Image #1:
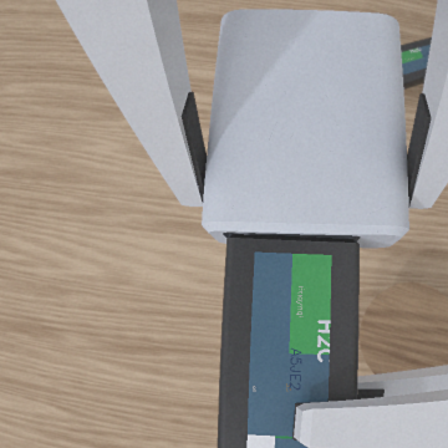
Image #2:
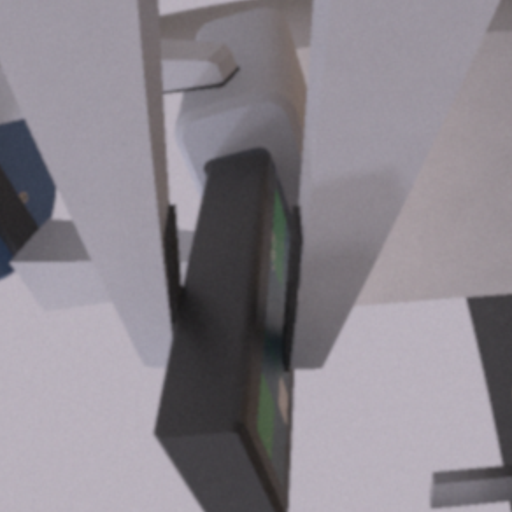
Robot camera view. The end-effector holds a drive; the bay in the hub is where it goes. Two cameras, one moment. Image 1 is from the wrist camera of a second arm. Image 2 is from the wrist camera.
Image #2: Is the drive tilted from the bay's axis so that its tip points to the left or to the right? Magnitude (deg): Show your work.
Tip at [255, 212]
50 mm back along its center line: [240, 356]
If it were straight, that would be at [253, 352]
The difference has a component of 13.6 px to the left
At about 4.83 px/mm, that's 13.6 / 4.83 = 2.8 mm
Its back end leans asin(2.8 / 50) = 3° that way, so its tip points to the right
So: Right, 3°
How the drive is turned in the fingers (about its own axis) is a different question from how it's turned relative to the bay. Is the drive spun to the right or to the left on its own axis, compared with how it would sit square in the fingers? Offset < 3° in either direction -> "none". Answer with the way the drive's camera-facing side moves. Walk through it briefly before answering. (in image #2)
Across its tip, its midline runs from [231, 216] to [280, 208]
Square in the fingers, that would run from [230, 211] to [281, 214]
So it's rolled about 16° to the left
So: Left
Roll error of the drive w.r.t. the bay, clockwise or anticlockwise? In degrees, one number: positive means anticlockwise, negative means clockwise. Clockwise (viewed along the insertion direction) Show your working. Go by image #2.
Across its tip, its midline runs from [231, 216] to [280, 208]
Matched to the bay, that would run from [231, 217] to [280, 208]
So it's rolled about 2° clockwise
So: -2
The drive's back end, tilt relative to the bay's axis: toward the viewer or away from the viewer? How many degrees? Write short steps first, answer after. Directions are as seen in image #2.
If it were straight, the drive would be seen about 35° from end-on
It's seen about 37° from end-on
Its back end leans 37 - 35 = 2° away from the viewer, so its tip points toward the viewer
So: Away, 2°
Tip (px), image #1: [292, 241]
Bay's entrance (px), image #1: [291, 239]
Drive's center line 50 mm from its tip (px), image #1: [287, 418]
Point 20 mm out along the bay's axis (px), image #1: [289, 309]
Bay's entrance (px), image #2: [255, 212]
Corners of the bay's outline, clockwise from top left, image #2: [200, 161], [267, 144], [305, 259], [245, 272]
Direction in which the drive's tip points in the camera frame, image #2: [0.07, -0.76, 0.65]
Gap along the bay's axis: 0.7 mm
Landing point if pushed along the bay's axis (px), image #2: [255, 211]
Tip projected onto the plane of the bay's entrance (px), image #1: [292, 239]
